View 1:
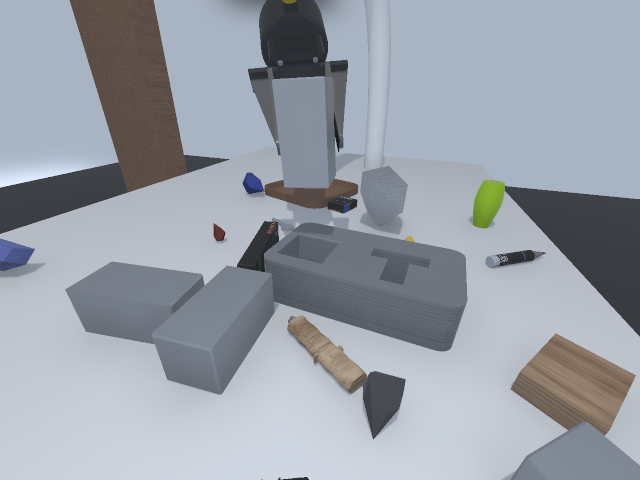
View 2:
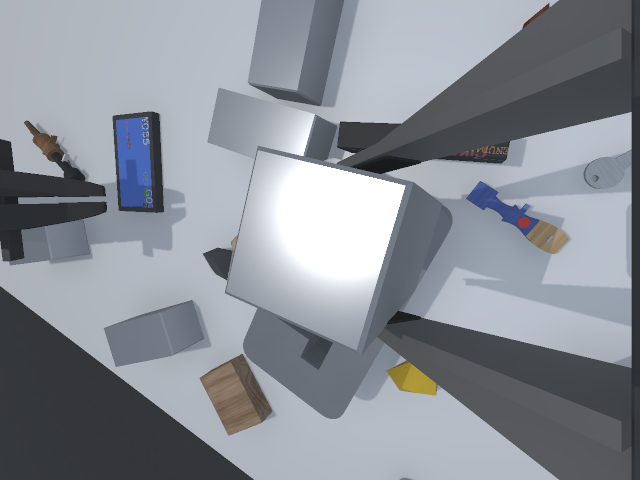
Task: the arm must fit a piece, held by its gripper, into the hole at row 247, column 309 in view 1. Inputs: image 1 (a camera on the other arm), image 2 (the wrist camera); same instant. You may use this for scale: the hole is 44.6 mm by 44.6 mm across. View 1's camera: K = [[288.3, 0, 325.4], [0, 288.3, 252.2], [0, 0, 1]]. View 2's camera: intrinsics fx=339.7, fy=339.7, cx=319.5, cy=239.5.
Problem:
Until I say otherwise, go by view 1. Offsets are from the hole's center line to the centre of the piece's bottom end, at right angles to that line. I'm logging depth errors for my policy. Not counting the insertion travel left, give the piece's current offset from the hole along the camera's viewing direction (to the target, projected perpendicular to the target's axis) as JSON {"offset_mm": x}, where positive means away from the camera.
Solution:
{"offset_mm": 33.4}
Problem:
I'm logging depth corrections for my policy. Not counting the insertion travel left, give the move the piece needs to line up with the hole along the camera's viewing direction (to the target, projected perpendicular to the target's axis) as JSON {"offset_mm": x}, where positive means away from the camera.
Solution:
{"offset_mm": -33.4}
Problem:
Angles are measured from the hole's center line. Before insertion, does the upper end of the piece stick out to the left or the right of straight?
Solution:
left
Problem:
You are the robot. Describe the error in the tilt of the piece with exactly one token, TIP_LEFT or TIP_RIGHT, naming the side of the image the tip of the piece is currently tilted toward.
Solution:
TIP_RIGHT
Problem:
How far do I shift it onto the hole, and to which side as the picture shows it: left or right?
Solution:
1.8 mm to the left
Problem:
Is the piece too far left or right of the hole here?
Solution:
right
